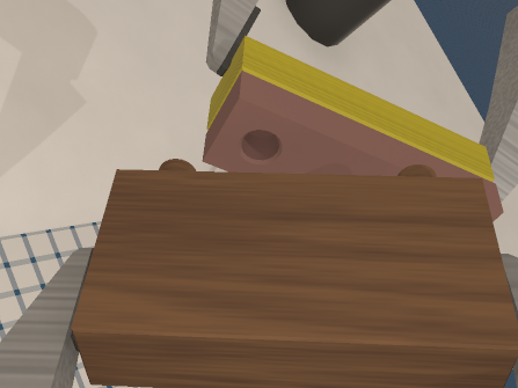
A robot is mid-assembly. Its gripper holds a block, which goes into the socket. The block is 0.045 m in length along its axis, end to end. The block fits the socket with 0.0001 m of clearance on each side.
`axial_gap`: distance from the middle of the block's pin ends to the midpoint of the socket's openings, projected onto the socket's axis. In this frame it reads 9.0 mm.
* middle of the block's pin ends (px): [295, 174]
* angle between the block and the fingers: 2 degrees
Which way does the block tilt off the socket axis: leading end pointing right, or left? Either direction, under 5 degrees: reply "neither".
neither
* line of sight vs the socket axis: 43 degrees
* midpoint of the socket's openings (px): [356, 187]
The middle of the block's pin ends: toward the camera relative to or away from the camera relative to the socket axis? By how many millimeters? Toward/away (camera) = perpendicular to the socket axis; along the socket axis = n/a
12.7 mm toward
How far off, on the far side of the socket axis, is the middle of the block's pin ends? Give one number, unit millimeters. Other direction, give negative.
-12.7
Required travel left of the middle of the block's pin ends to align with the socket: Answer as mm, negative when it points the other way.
-12.3
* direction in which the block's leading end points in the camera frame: [0.07, -0.74, 0.67]
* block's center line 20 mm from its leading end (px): [293, 248]
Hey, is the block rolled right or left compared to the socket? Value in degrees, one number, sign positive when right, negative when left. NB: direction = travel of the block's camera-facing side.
-27
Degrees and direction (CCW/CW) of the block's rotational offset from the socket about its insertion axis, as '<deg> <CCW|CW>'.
27 CCW
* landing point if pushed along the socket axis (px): [295, 145]
